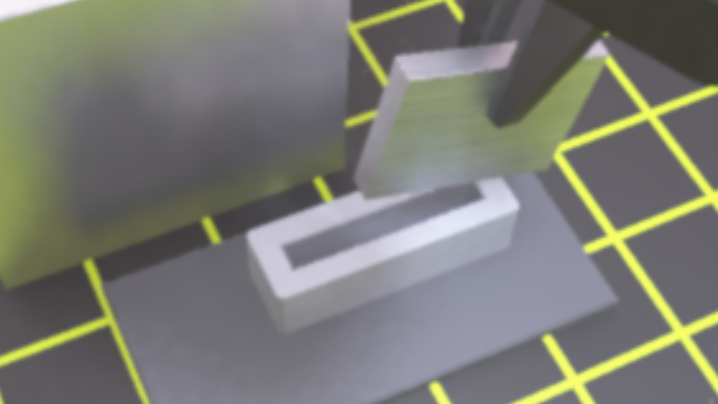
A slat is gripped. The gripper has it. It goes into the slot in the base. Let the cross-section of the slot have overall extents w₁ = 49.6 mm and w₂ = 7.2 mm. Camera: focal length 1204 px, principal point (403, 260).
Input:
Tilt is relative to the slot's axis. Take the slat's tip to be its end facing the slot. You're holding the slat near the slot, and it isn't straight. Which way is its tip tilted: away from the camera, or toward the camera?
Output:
toward

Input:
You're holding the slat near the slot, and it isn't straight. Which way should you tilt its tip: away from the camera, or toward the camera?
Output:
away

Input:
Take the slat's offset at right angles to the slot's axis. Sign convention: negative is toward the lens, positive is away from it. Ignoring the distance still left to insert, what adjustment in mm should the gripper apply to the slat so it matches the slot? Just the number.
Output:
-11.1

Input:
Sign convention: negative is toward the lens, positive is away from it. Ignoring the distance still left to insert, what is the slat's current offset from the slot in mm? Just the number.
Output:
11.1

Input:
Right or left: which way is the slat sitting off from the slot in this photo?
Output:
right

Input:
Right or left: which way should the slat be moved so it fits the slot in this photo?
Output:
left

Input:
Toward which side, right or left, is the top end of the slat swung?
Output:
right

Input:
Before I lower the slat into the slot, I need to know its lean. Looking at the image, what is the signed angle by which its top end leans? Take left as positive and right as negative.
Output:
-11°

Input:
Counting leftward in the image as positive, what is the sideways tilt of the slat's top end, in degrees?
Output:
-11°

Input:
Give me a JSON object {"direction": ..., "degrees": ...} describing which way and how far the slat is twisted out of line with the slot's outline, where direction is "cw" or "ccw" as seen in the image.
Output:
{"direction": "cw", "degrees": 3}

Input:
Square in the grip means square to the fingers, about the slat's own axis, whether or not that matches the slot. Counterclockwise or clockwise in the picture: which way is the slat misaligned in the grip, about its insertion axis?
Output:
clockwise

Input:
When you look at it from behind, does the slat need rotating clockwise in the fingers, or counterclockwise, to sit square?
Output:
counterclockwise

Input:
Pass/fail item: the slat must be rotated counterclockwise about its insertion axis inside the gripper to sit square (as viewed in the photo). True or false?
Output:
True
